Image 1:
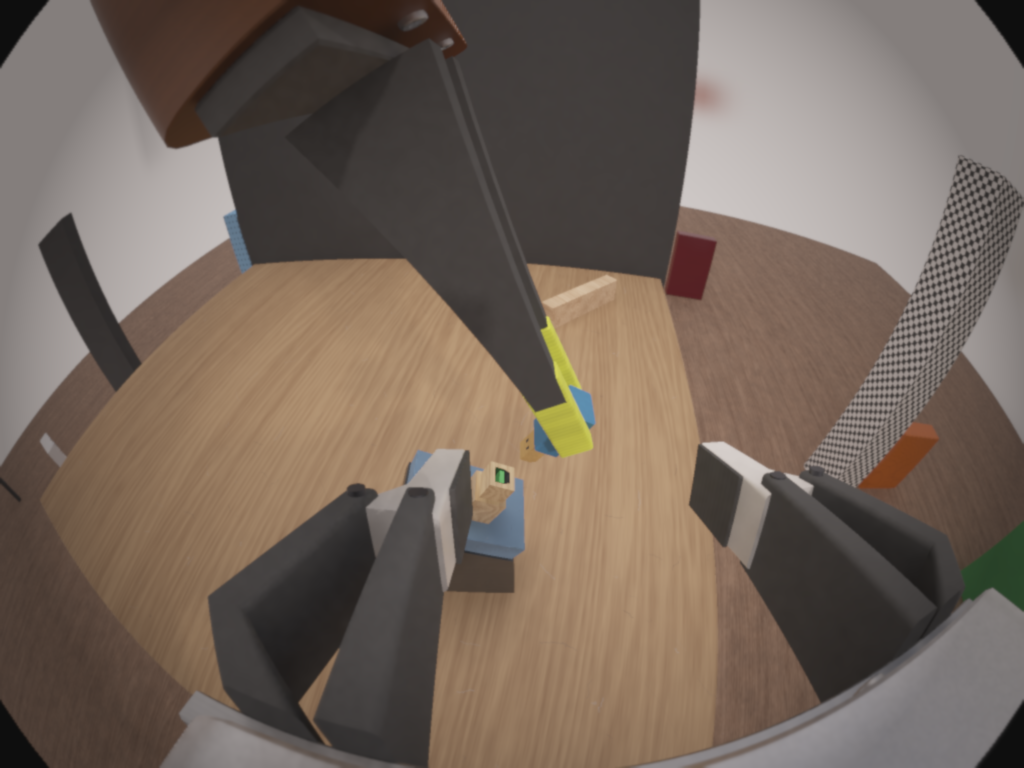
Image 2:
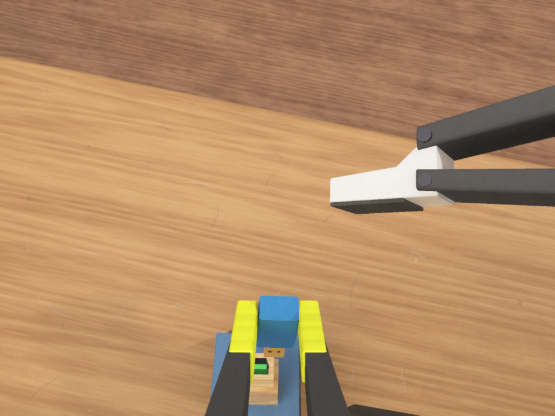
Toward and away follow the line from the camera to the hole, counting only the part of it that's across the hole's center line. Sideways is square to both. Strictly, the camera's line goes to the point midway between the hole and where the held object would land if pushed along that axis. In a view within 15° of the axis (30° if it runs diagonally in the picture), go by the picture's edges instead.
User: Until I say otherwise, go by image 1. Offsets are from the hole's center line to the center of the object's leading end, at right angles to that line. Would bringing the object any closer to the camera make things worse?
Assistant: Yes

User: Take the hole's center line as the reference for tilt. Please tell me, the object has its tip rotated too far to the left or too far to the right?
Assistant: Too far to the left.

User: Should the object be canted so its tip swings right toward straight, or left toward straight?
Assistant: Right
